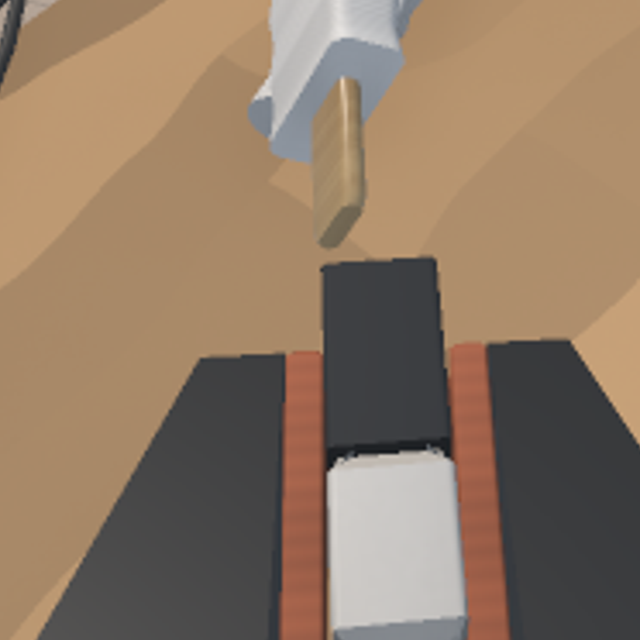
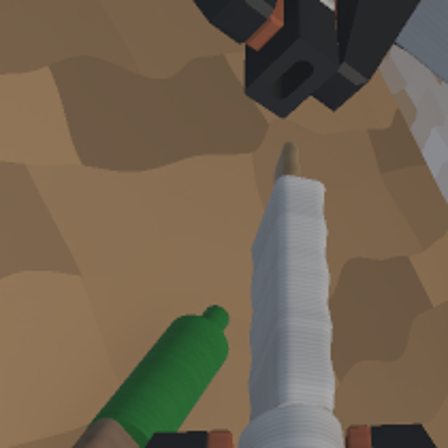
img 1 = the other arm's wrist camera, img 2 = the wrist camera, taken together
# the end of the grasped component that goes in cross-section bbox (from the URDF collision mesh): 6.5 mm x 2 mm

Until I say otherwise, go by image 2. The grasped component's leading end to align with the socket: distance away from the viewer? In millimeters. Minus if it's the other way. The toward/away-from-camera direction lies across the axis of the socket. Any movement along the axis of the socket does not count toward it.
-5

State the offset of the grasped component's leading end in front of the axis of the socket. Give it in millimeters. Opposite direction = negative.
-5

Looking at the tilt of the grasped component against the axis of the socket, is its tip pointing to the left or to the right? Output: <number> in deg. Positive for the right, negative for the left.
0

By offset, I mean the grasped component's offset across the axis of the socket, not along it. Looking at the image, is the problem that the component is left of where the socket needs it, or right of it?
It's left of it.

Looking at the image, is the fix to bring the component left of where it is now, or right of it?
The fix is to bring it right.

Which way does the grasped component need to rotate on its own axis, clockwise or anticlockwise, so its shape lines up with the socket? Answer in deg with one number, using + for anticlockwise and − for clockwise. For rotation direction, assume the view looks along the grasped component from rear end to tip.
-25

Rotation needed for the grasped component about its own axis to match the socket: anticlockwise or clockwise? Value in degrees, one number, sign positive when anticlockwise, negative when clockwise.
-25
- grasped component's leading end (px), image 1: (340, 227)
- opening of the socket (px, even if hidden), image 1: (380, 311)
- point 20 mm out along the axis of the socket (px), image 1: (367, 78)
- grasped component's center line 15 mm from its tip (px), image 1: (333, 68)
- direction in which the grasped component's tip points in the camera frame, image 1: [0.13, 0.76, -0.64]
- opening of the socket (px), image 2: (291, 80)
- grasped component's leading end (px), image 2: (286, 156)
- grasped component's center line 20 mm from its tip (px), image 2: (287, 275)
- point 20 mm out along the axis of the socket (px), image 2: (293, 186)
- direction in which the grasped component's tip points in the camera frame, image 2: [-0.08, -0.75, 0.66]
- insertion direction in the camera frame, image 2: [-0.08, -0.75, 0.66]
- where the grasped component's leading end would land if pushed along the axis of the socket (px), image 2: (285, 108)
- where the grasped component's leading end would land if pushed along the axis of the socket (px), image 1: (345, 347)

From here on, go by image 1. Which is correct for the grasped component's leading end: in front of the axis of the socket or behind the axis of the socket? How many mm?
4 mm behind
